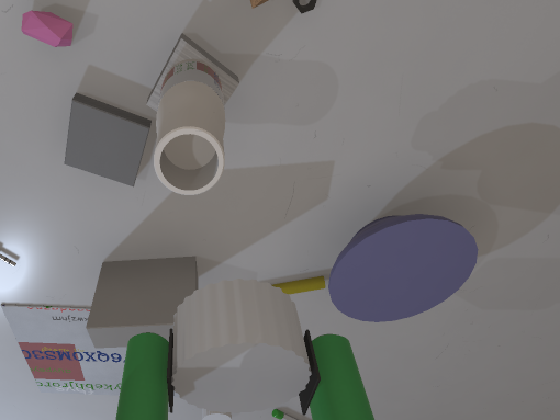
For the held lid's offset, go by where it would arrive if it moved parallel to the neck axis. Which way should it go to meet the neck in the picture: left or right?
Left
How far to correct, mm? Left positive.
14 mm
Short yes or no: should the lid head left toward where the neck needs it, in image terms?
Yes
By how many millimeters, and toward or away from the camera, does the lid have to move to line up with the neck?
8 mm toward the camera.
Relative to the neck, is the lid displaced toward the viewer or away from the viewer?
Away from the viewer
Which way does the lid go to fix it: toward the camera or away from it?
Toward the camera, 8 mm.
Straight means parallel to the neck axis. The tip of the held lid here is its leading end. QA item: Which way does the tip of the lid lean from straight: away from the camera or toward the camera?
The tip leans 2.9° toward the camera.
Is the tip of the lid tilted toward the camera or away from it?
toward
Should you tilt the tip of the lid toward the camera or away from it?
away
